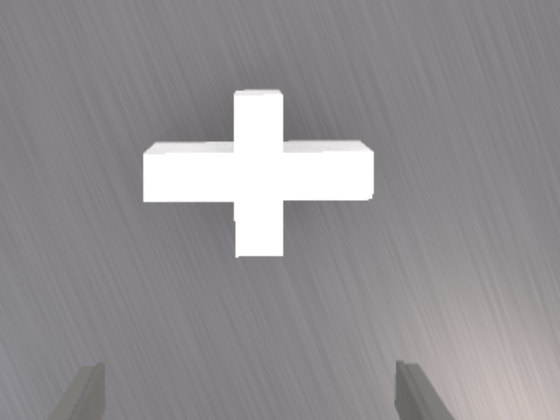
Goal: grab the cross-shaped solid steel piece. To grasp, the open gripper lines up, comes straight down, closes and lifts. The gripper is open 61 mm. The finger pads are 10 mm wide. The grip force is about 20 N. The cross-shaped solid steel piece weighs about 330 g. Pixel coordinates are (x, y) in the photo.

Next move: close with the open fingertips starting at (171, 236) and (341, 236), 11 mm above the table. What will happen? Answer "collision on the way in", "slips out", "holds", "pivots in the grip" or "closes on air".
holds
